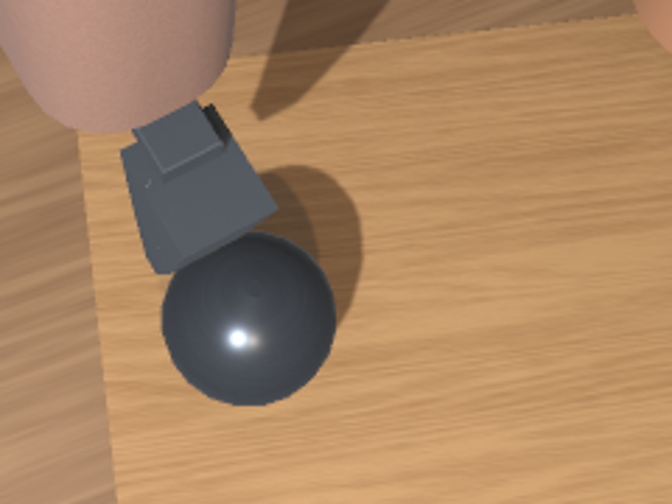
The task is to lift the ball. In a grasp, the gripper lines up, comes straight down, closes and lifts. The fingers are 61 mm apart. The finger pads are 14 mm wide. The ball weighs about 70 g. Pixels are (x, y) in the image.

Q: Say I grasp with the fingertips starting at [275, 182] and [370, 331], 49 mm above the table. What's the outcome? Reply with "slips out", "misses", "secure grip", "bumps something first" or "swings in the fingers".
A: slips out
